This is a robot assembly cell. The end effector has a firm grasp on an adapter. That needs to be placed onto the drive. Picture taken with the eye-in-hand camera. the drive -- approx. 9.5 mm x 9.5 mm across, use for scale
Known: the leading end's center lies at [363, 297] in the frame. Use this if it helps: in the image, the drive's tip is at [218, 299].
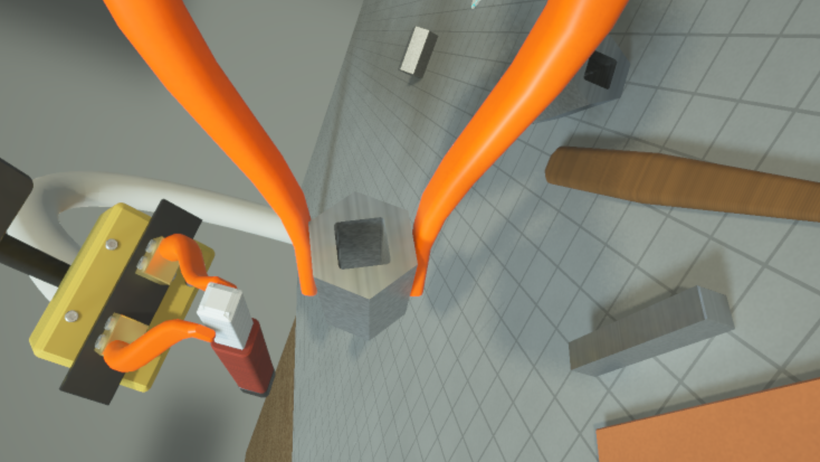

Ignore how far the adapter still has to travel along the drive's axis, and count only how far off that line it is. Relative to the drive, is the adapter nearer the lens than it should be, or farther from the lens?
Nearer

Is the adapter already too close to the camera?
Yes
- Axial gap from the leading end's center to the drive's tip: 8.6 mm
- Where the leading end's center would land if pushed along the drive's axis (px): [360, 308]
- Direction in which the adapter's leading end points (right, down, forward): [0.02, 0.38, 0.92]
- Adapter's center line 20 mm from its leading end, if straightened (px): [371, 264]

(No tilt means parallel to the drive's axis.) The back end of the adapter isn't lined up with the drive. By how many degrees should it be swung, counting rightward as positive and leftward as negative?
+6.0°

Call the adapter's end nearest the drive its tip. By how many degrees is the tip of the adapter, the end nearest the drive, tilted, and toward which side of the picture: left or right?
6.0° to the right

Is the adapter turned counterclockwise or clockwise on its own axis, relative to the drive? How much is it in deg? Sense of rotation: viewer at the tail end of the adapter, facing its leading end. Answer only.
Counterclockwise, 21.1°

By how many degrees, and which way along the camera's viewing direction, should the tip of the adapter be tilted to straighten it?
1.7° toward the camera
